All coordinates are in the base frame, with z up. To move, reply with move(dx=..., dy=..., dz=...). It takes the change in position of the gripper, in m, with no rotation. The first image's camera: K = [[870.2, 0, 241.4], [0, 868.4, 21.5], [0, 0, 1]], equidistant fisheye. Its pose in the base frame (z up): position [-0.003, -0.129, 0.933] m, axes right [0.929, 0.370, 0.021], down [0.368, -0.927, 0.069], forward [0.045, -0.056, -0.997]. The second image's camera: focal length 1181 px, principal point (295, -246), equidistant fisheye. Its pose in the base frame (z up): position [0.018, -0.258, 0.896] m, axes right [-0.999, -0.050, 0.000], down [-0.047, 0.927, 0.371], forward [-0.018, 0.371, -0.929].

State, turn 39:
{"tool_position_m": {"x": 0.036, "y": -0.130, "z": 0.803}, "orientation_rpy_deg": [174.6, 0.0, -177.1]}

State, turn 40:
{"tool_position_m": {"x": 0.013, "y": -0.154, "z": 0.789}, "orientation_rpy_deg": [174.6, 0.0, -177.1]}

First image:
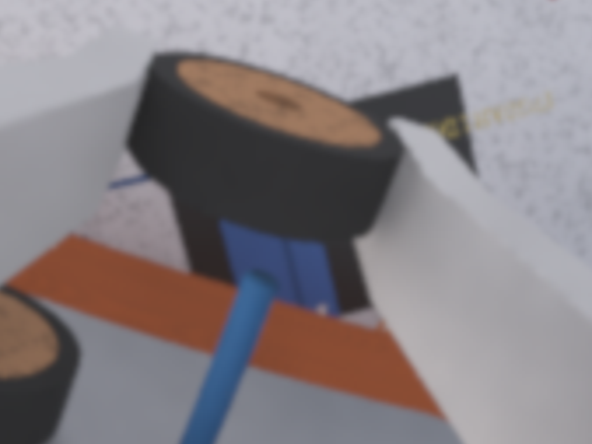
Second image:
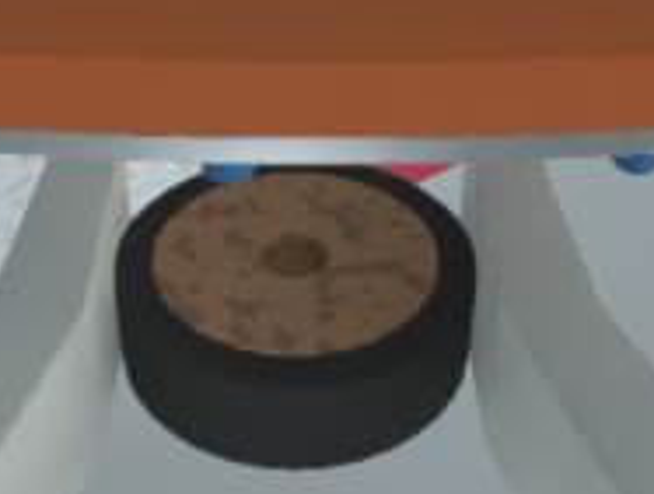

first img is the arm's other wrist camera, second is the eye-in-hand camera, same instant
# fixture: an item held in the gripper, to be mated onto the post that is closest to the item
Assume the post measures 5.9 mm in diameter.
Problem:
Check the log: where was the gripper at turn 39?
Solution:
{"x": 0.036, "y": -0.130, "z": 0.803}
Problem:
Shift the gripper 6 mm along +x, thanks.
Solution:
move(dx=0.006, dy=0.000, dz=0.000)
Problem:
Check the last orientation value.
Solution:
[174.6, 0.0, -177.1]
